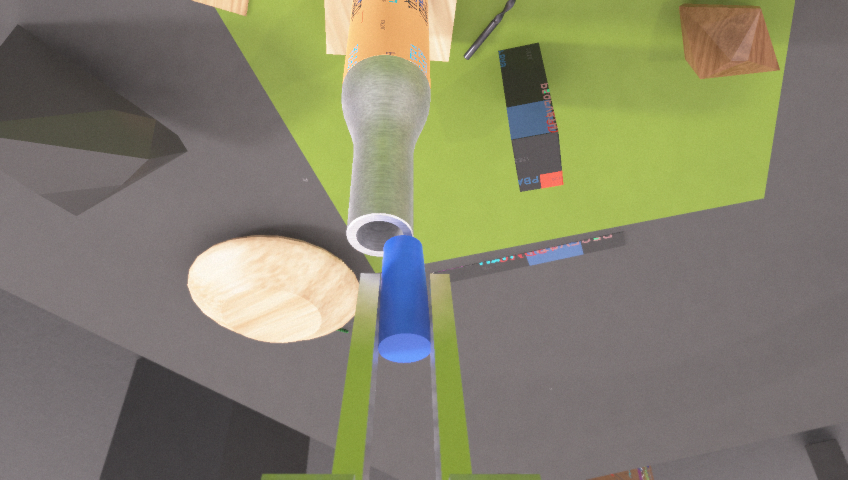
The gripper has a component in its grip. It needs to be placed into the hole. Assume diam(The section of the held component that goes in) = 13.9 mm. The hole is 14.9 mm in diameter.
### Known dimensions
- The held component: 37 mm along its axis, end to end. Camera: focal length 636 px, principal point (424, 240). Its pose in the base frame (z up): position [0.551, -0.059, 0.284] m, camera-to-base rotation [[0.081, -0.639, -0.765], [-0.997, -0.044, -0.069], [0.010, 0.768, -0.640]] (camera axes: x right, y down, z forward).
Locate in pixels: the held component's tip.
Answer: (403, 248)

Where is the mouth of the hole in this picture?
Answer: (379, 236)

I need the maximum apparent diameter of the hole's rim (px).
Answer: 47

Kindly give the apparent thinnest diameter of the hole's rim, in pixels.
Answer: 30

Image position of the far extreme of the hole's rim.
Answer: (379, 251)

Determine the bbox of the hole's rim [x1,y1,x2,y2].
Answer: [356, 220, 403, 251]

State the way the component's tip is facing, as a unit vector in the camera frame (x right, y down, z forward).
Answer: [-0.04, -0.74, 0.67]

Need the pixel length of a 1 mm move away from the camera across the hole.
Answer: 2.1

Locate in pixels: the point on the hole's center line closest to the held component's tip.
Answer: (379, 243)

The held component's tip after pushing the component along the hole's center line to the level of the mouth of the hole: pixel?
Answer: (403, 241)

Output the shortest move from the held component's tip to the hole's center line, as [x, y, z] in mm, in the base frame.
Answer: [1.8, 7.4, 0.0]

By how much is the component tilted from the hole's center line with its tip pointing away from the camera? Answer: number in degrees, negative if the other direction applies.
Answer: 2

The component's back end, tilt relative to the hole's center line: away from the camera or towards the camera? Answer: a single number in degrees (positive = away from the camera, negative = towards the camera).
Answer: -2

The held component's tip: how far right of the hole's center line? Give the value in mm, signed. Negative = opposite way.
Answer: 7.3

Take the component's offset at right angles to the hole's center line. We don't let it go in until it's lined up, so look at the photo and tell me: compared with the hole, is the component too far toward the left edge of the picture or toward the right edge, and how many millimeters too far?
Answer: Toward the right edge, 7.3 mm

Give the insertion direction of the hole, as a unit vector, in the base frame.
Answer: [0.00, 0.00, -1.00]

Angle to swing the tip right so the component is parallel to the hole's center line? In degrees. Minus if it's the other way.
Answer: 1

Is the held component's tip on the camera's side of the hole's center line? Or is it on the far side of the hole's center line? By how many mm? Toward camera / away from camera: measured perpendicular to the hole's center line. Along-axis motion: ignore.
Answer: 2.0 mm to the far side

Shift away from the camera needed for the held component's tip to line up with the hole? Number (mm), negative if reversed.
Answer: -2.0

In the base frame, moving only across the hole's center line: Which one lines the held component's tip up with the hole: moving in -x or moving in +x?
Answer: +x

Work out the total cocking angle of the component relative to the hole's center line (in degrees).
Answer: 3
